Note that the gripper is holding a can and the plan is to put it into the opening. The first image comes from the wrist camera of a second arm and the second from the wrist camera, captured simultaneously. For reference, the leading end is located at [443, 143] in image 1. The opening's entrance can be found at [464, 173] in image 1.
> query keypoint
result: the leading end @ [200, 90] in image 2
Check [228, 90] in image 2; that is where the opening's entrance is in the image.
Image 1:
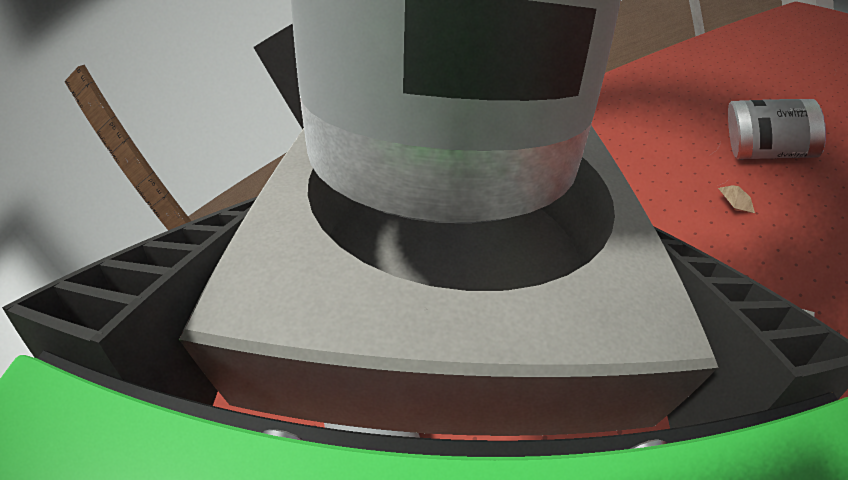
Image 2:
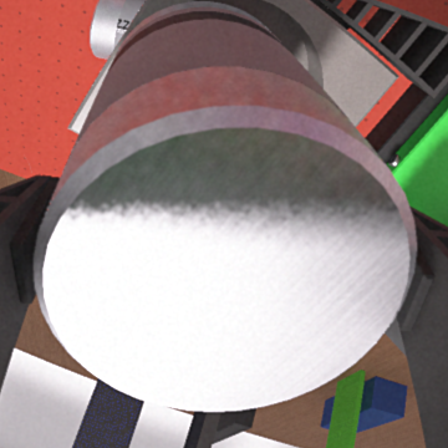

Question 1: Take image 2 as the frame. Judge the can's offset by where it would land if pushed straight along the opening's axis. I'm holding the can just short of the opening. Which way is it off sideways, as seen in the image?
Left.

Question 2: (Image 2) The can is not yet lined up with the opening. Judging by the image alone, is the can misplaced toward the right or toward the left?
Toward the left
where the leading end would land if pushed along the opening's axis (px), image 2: [200, 88]
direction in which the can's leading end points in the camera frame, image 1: [-0.04, 0.74, 0.67]
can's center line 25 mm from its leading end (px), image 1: [452, 33]
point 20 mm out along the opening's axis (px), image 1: [473, 82]

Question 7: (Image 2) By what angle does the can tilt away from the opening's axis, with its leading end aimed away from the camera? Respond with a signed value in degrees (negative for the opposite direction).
0

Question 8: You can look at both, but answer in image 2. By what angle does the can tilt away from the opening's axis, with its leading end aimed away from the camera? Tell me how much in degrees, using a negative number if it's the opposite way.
0

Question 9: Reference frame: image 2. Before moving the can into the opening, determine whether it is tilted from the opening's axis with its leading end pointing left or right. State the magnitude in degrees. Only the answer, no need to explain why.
left, 1°
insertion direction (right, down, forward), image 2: [-0.02, -0.57, 0.82]
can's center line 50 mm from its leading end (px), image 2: [210, 156]

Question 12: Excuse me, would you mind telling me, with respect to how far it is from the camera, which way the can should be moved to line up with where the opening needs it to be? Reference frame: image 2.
Farther from the camera

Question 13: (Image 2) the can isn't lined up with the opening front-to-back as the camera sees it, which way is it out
forward, toward the camera
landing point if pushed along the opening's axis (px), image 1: [443, 152]
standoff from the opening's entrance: 2.4 mm
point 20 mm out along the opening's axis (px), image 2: [234, 110]
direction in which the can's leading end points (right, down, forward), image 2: [-0.03, -0.57, 0.82]

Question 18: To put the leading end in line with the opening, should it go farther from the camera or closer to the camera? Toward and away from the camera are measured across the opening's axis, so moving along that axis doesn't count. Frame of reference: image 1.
closer
